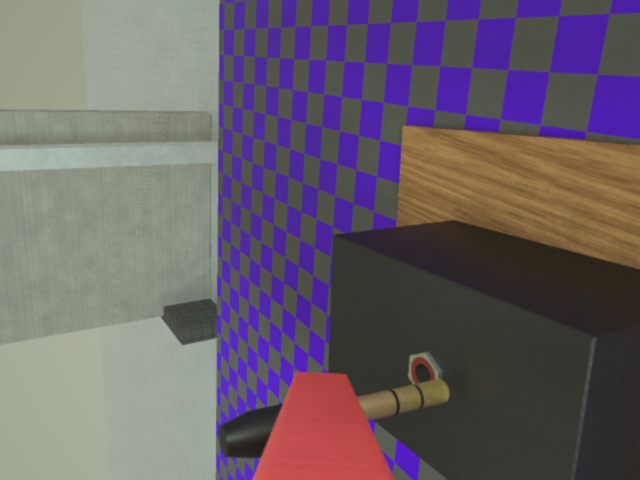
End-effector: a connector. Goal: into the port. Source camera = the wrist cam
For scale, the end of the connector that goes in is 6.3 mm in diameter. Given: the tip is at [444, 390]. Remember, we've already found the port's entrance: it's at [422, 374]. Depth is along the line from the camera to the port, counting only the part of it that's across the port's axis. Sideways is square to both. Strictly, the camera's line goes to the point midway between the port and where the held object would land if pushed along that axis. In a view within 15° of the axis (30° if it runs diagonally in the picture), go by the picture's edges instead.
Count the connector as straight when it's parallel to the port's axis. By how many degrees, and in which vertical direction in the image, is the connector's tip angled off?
4° down
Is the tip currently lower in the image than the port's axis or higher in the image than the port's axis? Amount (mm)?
lower, 5.7 mm
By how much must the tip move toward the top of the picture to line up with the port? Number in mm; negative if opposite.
5.7
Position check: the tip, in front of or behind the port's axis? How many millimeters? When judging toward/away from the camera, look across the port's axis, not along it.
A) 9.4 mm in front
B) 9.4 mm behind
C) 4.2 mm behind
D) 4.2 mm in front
A
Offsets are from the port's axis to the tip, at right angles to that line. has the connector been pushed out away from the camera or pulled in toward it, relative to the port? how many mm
pulled in toward the camera, 9.4 mm
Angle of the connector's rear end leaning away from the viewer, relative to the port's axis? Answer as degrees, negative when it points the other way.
5
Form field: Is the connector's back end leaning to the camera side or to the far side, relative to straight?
The back end leans 5° to the far side.
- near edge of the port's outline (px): [429, 372]
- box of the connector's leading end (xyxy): [439, 381, 449, 398]
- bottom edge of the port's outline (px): [426, 386]
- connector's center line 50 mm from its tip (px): [272, 429]
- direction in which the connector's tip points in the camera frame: [0.90, -0.07, 0.43]
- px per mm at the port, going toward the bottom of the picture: 3.6
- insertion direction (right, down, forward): [0.85, -0.11, 0.52]
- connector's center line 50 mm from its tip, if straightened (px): [282, 443]
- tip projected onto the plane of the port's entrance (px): [450, 388]
